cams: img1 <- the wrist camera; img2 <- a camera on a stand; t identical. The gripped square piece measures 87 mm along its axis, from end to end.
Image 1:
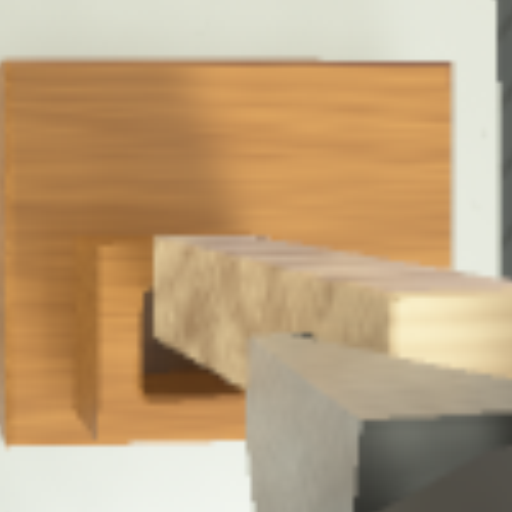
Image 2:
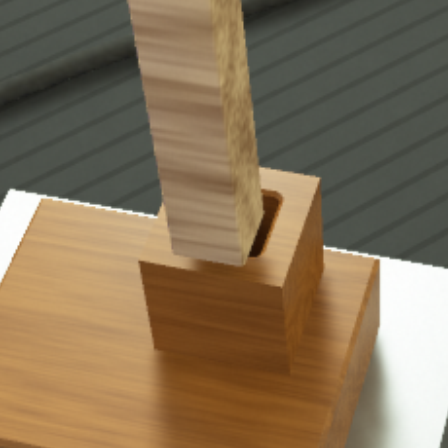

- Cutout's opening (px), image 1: (196, 342)
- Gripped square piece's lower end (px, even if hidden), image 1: (202, 286)
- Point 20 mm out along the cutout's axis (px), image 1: (231, 361)
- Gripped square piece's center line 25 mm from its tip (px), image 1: (252, 303)
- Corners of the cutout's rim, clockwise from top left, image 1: (143, 288), (250, 286), (249, 395), (142, 398)
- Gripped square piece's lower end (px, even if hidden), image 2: (218, 233)
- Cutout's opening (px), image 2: (231, 218)
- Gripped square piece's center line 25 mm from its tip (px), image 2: (204, 136)
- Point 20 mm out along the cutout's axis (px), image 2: (223, 143)
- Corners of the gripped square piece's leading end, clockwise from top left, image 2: (195, 202), (261, 213), (242, 266), (174, 254)
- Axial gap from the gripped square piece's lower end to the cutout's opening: 4.9 mm
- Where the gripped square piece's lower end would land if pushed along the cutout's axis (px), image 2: (220, 251)
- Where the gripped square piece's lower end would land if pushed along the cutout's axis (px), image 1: (194, 283)
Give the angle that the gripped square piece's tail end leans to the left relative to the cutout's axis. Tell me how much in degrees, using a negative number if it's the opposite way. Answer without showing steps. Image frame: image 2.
+1
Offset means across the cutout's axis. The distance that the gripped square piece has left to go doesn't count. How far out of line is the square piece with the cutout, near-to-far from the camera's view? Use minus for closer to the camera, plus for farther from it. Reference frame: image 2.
-7.6 mm
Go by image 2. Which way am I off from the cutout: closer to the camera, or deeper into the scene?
Closer to the camera.
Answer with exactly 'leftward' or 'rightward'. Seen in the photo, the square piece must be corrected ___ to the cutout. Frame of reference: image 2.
rightward
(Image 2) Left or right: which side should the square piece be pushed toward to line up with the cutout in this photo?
right
